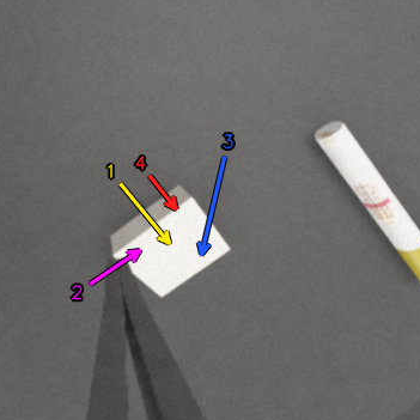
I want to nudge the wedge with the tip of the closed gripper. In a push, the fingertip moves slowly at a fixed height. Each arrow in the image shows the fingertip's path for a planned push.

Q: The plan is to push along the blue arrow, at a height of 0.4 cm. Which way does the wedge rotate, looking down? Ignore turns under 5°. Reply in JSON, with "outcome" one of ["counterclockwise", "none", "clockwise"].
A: {"outcome": "clockwise"}
